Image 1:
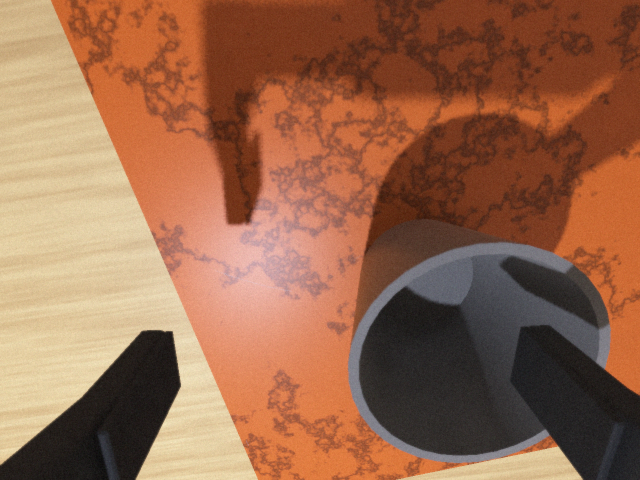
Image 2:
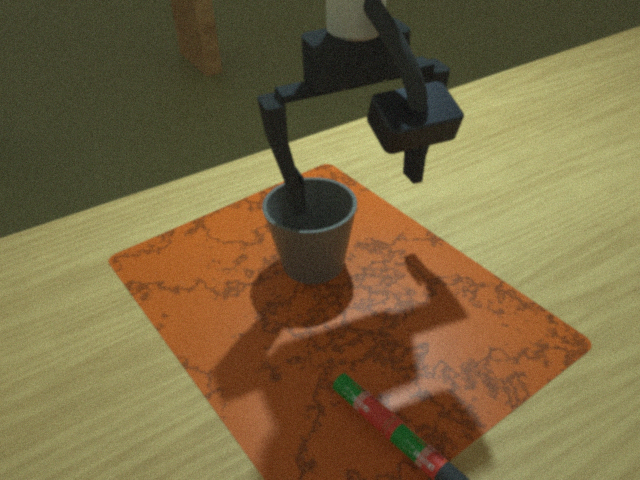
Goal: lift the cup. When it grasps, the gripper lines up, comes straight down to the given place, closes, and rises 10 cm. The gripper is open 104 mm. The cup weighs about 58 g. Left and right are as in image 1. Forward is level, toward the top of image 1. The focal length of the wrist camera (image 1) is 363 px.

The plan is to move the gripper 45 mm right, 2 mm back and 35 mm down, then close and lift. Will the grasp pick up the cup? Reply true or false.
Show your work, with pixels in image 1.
Open fingertips: [321, 306] and [577, 303]
Their height above the table: 38 mm
Way in: clear.
The fingers overlap it by 32 mm from their tips.
Width at the pads: 83 mm
Once gripped, the pads press on it head-on.
Weight: about 58 g
Center of mass: [439, 306], 4 mm horizontally from the middle of where it's gripped
The pads can hold that.
Answer: true
